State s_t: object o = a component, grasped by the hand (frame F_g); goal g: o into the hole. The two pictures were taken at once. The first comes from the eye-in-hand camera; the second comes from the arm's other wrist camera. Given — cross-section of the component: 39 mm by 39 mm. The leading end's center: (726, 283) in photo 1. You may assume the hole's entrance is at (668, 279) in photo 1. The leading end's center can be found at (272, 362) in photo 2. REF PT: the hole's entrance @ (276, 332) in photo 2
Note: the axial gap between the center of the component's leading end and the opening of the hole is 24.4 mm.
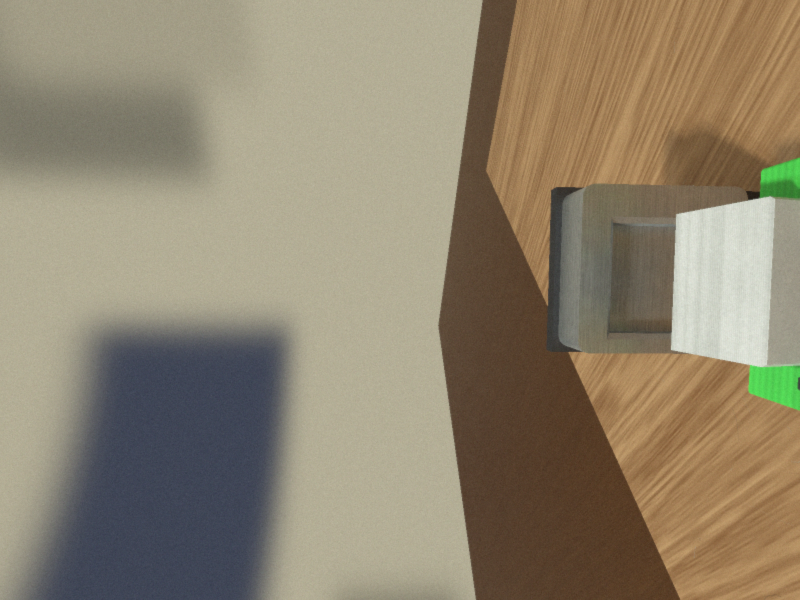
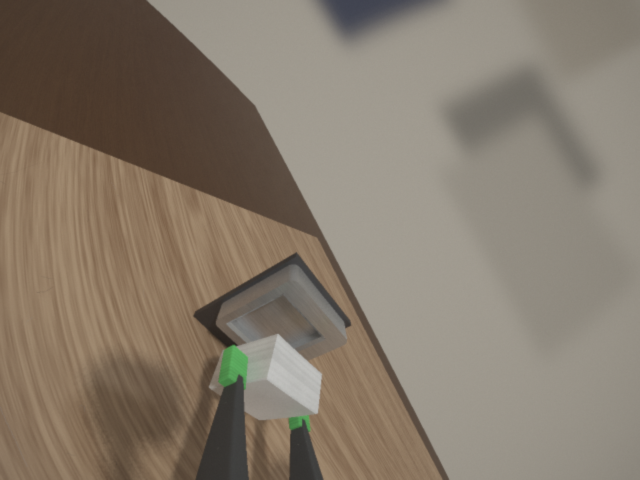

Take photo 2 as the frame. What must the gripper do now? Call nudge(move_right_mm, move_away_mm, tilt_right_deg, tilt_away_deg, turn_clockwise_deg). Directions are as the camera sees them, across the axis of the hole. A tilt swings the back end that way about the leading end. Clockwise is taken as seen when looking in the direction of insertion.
nudge(0.8, 1.1, 7, -7, 0)
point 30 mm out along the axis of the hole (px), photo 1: (743, 278)
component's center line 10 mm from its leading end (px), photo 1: (762, 283)
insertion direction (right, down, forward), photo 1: [-0.05, -0.05, 1.00]
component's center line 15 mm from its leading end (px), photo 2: (266, 385)
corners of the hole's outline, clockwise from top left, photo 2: (230, 324), (283, 297), (321, 338), (270, 360)
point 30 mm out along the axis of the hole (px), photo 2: (272, 371)
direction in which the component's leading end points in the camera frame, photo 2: [0.09, -0.53, 0.84]
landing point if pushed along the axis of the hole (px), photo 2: (275, 331)
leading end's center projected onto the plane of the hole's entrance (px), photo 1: (668, 282)
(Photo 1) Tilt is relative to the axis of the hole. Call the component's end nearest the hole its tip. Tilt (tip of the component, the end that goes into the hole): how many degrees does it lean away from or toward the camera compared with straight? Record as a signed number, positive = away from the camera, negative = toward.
-10°
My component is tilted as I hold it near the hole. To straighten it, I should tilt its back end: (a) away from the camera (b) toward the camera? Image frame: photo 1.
b
